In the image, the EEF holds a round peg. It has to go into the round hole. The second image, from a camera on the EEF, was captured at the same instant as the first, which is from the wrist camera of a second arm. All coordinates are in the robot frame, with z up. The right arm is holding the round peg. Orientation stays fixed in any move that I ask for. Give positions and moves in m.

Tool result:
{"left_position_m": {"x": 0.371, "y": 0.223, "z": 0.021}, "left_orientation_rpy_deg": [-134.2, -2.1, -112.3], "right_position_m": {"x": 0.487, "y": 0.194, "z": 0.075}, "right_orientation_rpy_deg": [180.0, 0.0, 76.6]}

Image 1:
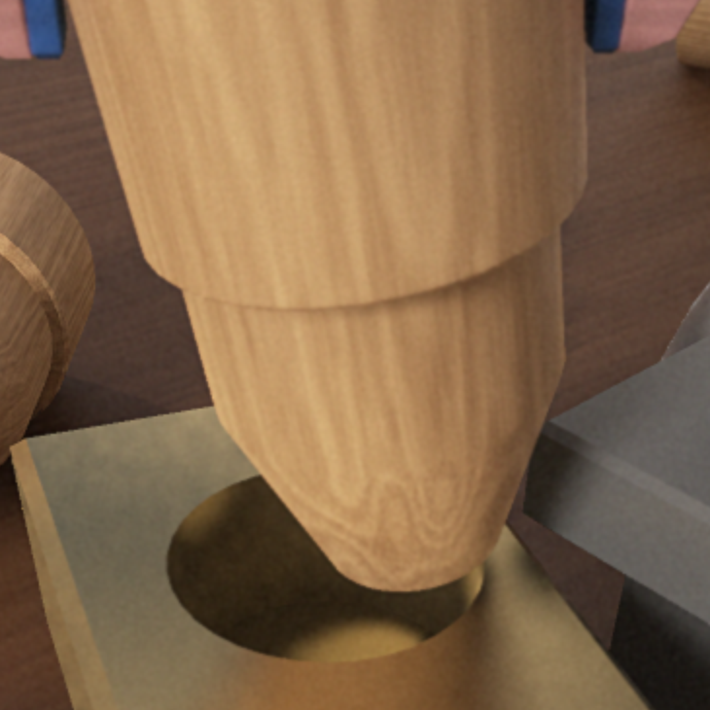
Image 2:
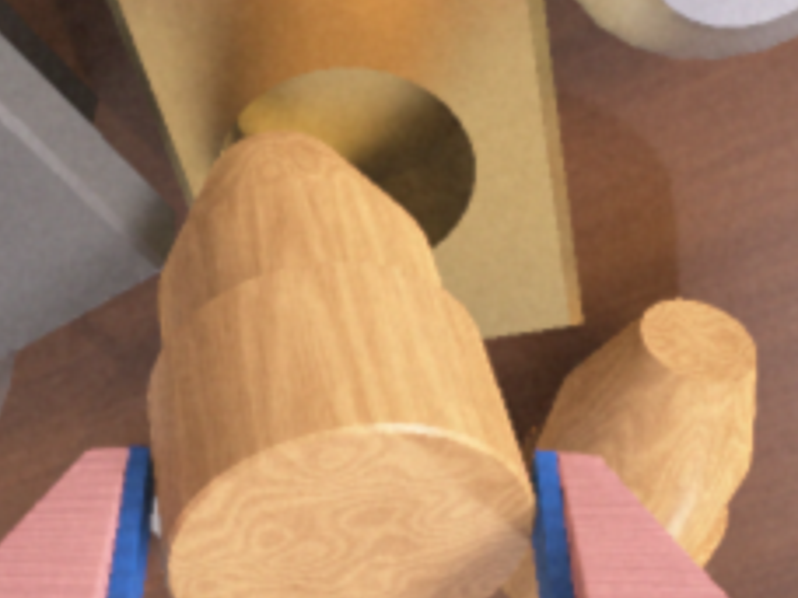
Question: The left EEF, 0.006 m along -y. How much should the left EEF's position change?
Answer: {"x": 0.000, "y": -0.006, "z": 0.000}
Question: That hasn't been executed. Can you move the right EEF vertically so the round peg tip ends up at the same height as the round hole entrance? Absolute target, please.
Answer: {"x": 0.487, "y": 0.194, "z": 0.073}
